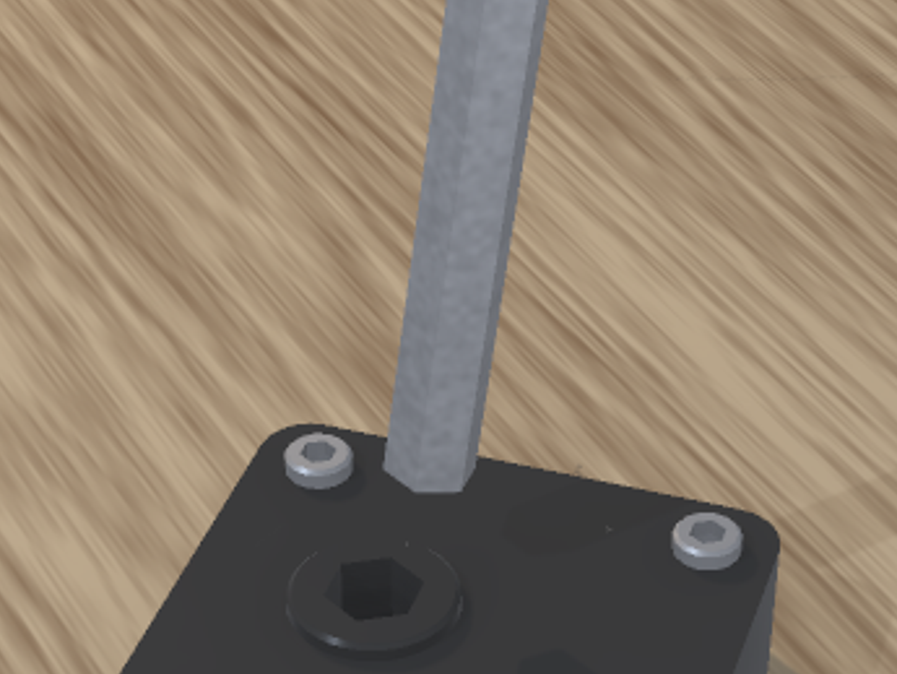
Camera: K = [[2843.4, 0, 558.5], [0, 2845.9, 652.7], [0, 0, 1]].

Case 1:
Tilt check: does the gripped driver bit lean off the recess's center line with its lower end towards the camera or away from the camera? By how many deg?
5 deg towards
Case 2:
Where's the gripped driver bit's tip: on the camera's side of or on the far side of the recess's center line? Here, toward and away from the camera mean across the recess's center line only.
far side
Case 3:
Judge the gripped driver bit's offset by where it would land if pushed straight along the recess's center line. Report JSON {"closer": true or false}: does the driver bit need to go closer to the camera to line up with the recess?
{"closer": true}
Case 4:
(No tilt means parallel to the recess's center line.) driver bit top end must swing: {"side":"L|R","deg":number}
{"side":"L","deg":8}
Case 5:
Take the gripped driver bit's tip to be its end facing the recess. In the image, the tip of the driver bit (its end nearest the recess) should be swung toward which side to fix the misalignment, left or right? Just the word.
right
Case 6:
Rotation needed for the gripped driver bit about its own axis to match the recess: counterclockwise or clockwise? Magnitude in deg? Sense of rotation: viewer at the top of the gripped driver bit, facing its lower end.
0 deg
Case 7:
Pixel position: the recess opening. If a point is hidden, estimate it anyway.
(374, 588)
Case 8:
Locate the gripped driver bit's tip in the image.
(428, 473)
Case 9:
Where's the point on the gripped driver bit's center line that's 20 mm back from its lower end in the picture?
(463, 236)
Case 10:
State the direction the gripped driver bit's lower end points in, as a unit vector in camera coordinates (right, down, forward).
[-0.15, 0.80, 0.59]
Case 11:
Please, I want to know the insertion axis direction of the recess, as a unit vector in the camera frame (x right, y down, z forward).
[-0.02, 0.74, 0.67]
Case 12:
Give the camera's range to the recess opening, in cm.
21.6 cm
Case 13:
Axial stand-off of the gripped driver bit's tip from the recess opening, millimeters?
8 mm
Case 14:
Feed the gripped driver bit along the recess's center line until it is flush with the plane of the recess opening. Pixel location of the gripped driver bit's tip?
(429, 558)
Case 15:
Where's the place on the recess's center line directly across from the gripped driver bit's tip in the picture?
(371, 502)
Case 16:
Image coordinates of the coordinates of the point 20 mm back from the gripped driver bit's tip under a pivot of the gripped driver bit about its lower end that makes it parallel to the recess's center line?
(426, 248)
